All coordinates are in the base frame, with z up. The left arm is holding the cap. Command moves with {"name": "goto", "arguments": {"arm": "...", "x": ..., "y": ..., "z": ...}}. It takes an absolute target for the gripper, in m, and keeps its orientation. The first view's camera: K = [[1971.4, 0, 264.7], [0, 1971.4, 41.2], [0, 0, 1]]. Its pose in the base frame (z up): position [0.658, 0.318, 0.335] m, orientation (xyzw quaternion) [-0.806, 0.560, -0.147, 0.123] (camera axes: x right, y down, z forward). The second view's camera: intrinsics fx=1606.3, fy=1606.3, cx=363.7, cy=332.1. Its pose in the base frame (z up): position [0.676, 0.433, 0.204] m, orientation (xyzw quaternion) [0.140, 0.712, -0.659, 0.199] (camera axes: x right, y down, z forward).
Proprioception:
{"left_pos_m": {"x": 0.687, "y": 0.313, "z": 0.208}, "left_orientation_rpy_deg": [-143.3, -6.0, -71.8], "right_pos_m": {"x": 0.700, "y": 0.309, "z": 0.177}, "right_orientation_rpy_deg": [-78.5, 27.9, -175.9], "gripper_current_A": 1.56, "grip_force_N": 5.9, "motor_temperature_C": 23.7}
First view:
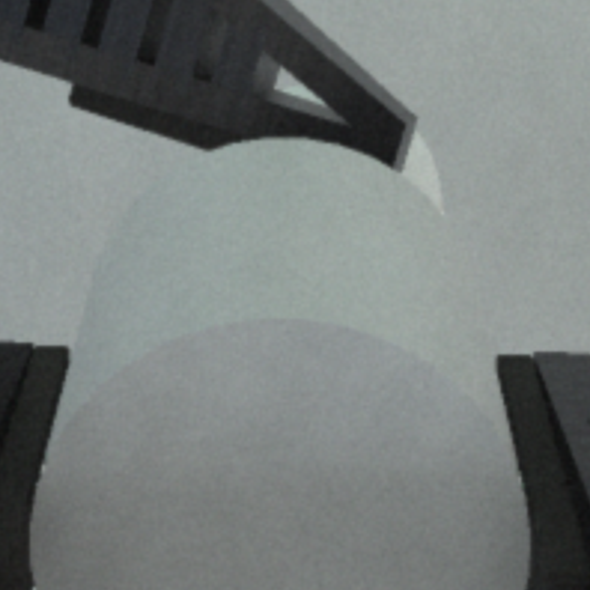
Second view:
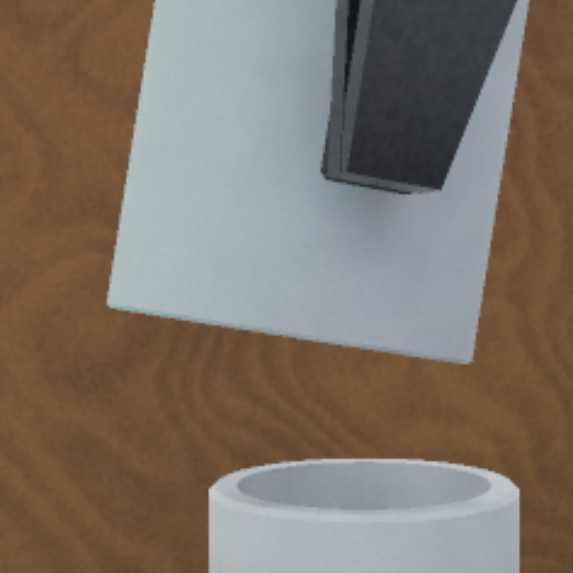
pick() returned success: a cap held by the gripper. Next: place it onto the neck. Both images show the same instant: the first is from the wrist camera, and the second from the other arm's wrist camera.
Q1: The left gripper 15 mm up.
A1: {"name": "goto", "arguments": {"arm": "left", "x": 0.687, "y": 0.313, "z": 0.223}}
